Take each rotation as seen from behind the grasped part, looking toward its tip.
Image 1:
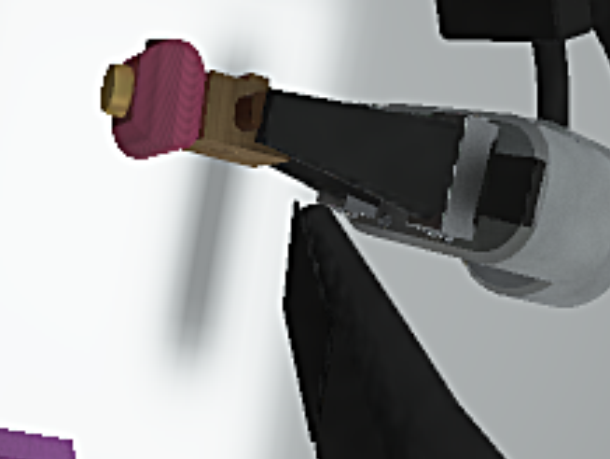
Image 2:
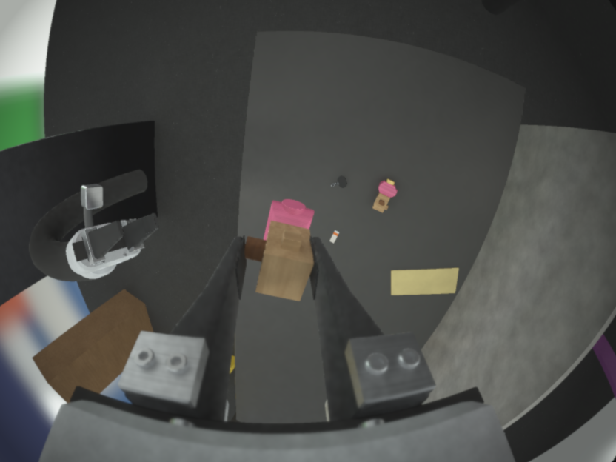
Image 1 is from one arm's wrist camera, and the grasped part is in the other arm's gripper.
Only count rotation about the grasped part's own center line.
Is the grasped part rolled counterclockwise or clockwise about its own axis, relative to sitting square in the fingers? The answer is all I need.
Clockwise

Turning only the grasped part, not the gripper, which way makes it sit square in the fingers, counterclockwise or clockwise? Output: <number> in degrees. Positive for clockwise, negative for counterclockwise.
-12.5
